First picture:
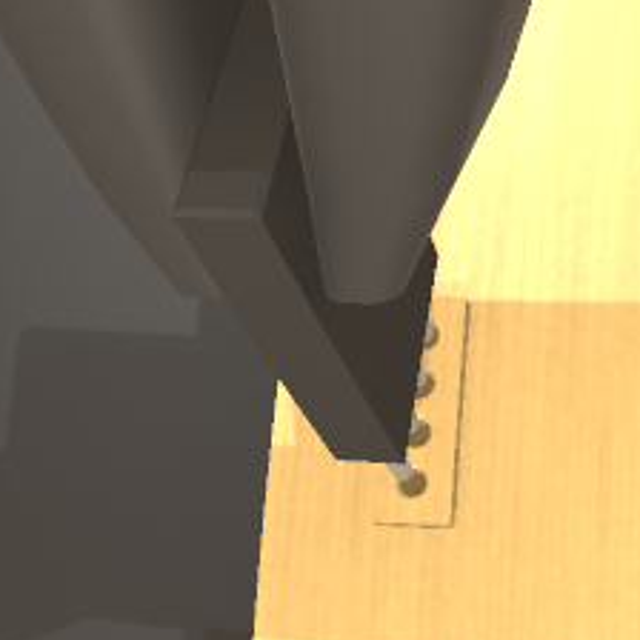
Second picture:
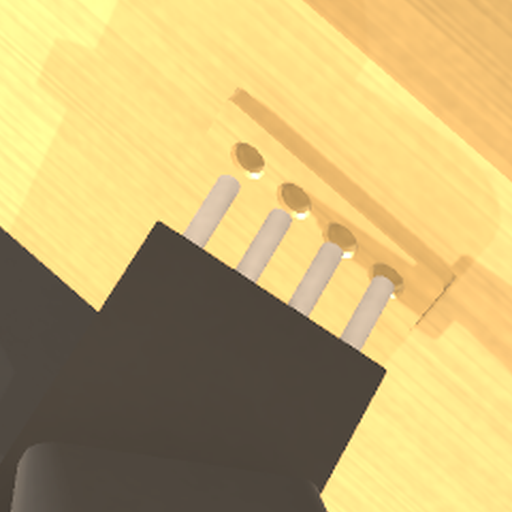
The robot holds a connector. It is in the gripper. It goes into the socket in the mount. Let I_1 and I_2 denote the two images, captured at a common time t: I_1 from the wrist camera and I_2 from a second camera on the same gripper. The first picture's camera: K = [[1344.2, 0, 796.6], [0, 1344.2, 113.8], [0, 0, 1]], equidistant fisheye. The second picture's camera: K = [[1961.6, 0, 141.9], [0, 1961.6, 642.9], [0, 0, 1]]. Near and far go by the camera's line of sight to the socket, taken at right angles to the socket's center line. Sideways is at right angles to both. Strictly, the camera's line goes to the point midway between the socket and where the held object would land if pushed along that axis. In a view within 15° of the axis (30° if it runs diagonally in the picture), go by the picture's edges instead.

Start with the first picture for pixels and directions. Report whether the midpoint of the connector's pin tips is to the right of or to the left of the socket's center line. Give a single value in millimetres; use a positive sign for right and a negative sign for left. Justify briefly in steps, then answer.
Tip at (413, 400), socket at (417, 407)
Gap along the axis ≈ 1.2 mm
Pushed straight in, it lands at (418, 405)
Its miss has a component of 0.6 px right
Scale that way ≈ 13.88 px/mm
Offset = 0.6 / 13.88 = 0.0 mm
Answer: 0.0
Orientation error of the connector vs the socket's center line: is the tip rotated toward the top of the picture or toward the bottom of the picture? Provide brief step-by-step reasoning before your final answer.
Tip at (413, 400)
30 mm back along its center line: (274, 129)
If it were straight, that would be at (248, 226)
The difference has a component of 102.2 px toward the top of the picture
At about 18.94 px/mm, that's 102.2 / 18.94 = 5.4 mm
Its rear end leans asin(5.4 / 30) = 10° that way, so its tip points toward the bottom of the picture
Answer: down
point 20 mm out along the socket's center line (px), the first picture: (322, 308)
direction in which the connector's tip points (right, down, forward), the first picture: [0.00, 0.62, 0.79]
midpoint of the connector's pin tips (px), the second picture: (306, 234)
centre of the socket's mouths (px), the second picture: (316, 220)
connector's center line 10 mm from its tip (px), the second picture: (233, 358)
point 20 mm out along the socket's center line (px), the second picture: (110, 435)
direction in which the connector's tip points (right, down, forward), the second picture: [0.44, -0.77, 0.45]
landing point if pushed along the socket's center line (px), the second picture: (318, 222)
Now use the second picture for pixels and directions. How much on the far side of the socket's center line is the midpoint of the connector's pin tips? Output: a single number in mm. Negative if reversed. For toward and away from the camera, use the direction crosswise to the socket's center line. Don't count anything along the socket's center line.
0.0
